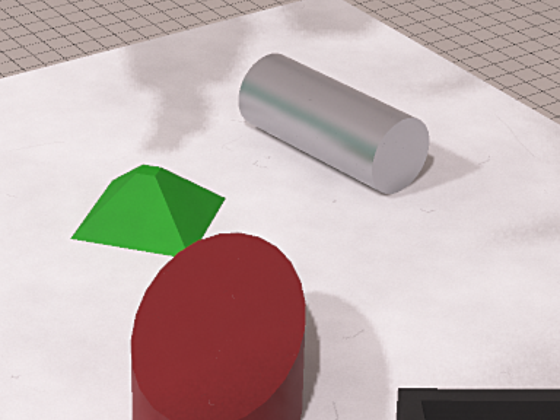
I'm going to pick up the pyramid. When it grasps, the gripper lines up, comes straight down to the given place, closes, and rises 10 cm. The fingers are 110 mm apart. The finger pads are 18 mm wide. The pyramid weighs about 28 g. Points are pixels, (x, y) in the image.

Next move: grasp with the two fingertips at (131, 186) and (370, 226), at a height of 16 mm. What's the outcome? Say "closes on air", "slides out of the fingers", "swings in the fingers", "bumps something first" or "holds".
bumps something first
